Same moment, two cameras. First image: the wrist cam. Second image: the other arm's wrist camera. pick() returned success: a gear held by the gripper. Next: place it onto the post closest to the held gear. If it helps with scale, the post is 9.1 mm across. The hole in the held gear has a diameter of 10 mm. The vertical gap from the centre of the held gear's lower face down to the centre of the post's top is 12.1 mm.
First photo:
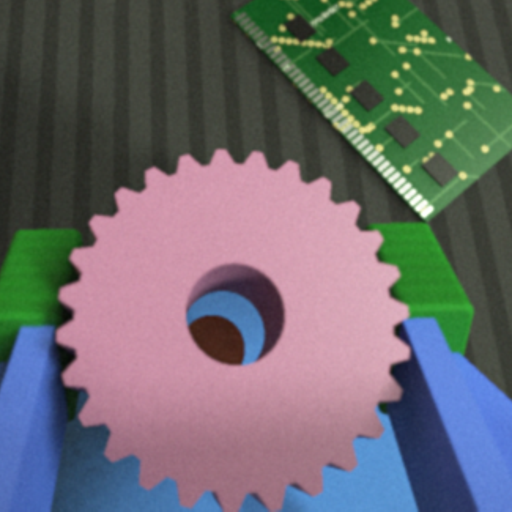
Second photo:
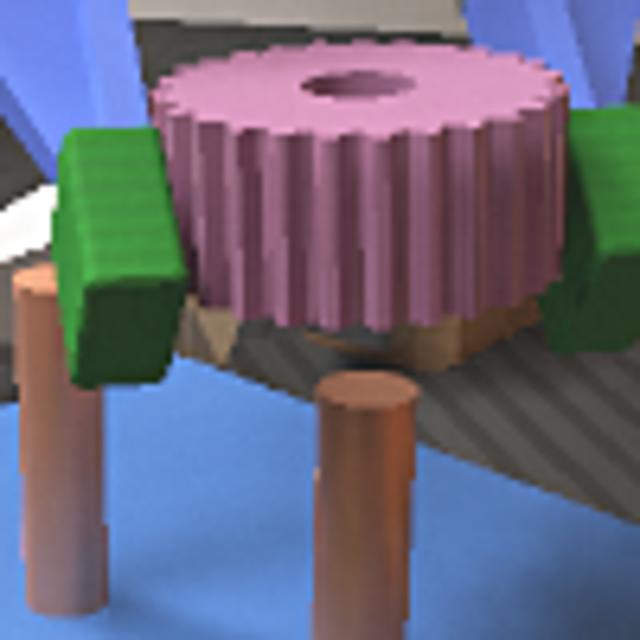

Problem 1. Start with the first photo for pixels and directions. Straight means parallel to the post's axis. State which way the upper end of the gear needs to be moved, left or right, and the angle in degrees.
Left, 3 degrees
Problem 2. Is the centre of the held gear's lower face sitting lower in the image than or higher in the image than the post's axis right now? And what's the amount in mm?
higher, 1 mm
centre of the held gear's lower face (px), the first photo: (223, 333)
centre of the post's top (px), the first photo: (212, 348)
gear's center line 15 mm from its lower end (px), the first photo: (234, 314)
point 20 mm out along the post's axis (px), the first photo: (215, 328)
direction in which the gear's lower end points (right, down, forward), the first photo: [-0.06, 0.40, 0.91]
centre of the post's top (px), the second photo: (367, 388)
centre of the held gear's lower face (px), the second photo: (361, 262)
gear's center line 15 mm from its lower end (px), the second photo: (358, 93)
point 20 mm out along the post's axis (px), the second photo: (375, 172)
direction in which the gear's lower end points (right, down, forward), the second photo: [0.02, 0.92, 0.39]
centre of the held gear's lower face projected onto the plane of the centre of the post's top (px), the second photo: (357, 391)
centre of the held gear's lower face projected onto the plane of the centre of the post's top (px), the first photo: (220, 344)
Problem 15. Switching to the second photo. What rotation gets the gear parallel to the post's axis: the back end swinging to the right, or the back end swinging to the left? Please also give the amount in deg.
right, 3°
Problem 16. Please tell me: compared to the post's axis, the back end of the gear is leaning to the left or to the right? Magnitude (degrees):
left, 3°
